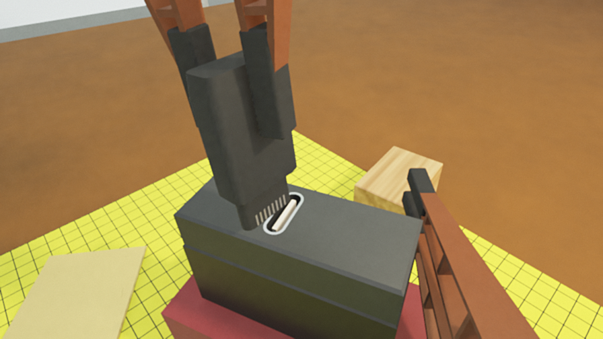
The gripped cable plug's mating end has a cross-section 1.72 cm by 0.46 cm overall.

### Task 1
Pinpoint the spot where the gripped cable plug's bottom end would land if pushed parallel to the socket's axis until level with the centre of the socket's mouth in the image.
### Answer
(269, 233)
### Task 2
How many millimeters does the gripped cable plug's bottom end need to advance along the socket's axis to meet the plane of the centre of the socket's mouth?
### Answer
8.5 mm
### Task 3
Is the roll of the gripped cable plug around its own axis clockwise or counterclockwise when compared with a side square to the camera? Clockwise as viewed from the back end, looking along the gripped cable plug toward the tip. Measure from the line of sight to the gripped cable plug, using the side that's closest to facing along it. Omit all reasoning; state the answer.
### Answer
counterclockwise
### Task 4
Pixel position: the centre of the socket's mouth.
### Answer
(284, 212)
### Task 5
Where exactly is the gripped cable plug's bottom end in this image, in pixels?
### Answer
(266, 212)
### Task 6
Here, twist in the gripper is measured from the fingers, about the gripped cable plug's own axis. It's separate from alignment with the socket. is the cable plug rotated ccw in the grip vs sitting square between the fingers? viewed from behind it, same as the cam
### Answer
no
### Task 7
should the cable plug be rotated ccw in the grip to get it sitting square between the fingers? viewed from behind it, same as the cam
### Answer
yes
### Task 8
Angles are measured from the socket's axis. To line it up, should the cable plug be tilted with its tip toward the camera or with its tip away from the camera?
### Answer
Tilt it 5° with its tip away from the camera.
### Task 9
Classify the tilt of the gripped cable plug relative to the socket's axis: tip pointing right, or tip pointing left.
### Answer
right
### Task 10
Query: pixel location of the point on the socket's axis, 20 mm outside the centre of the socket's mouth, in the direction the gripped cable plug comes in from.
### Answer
(279, 161)
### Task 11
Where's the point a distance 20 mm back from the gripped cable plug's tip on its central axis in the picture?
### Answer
(253, 152)
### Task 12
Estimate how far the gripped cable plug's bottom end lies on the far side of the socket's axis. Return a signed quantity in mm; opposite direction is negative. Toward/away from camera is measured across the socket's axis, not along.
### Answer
-7.9
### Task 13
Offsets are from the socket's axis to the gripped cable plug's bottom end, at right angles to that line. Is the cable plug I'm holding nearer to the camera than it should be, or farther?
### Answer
It's nearer than it should be.
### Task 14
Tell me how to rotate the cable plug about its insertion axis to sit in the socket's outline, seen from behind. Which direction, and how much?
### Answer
Counterclockwise, 17 degrees
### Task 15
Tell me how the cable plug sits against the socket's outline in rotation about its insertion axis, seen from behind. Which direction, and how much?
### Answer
Clockwise, 17 degrees
